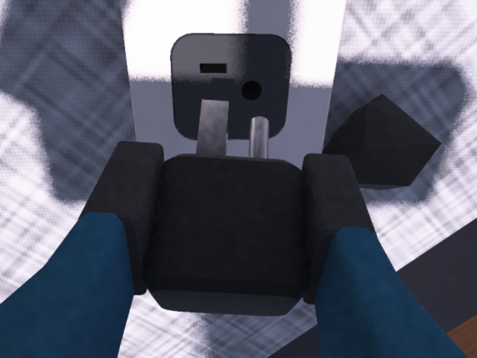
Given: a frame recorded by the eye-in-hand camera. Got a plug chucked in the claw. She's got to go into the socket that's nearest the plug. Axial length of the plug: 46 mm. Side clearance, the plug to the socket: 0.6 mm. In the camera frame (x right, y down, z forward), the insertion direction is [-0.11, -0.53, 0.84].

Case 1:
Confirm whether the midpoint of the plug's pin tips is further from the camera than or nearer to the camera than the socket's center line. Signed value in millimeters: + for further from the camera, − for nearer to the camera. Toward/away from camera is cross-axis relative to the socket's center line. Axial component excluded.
1.2
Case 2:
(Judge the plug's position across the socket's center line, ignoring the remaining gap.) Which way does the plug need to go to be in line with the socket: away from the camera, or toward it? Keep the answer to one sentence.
It needs to go toward the camera.
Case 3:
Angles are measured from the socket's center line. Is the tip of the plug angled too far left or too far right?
Too far right
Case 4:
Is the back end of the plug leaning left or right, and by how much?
Left, 14°
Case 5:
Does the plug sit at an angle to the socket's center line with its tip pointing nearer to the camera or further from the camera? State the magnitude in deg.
27° nearer
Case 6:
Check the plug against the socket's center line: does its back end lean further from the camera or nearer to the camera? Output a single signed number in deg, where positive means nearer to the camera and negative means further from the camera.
-27
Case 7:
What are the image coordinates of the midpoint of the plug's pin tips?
x=236, y=119
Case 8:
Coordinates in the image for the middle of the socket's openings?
x=231, y=90
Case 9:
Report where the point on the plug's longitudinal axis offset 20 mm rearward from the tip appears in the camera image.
x=231, y=189
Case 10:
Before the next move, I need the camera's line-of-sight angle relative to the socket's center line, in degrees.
19
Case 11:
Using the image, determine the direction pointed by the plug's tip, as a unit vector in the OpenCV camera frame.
[0.04, -0.88, 0.48]
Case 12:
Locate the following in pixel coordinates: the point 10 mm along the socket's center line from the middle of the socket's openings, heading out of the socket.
x=234, y=103
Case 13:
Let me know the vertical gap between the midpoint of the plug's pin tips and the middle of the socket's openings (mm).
17.9
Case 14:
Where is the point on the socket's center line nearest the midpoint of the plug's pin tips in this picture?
x=237, y=114
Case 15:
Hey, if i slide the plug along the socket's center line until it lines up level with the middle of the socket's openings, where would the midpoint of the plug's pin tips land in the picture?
x=230, y=95
